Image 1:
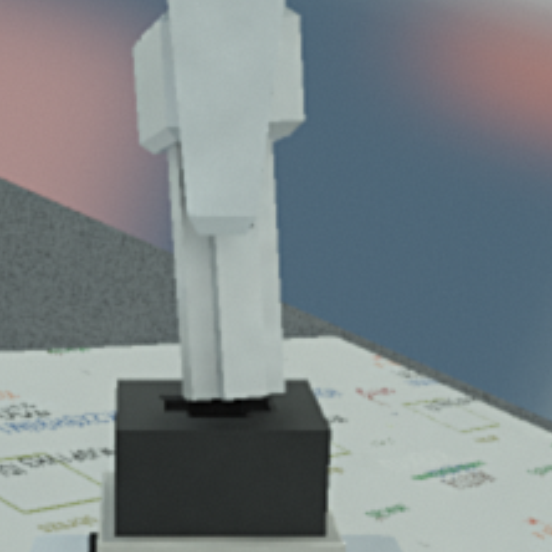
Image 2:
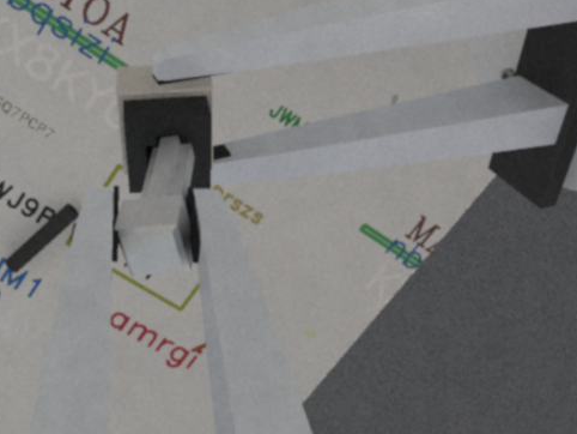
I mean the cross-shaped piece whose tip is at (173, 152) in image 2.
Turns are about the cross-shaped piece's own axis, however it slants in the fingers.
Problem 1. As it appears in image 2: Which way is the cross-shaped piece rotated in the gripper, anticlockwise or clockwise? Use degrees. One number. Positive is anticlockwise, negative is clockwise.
17.0
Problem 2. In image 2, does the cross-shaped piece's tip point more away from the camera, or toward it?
Away
